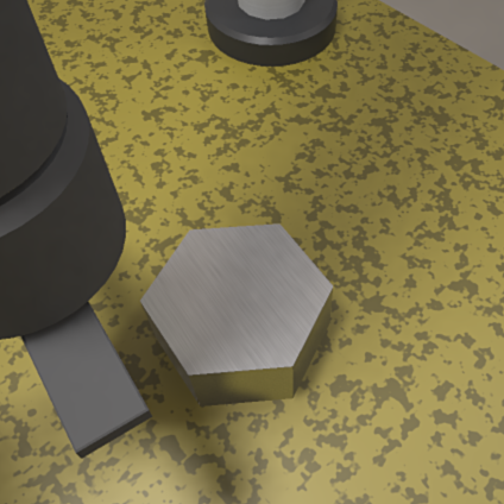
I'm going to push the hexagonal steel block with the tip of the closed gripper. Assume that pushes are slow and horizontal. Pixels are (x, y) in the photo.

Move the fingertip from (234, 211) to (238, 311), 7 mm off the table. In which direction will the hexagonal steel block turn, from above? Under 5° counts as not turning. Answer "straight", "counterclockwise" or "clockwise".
straight
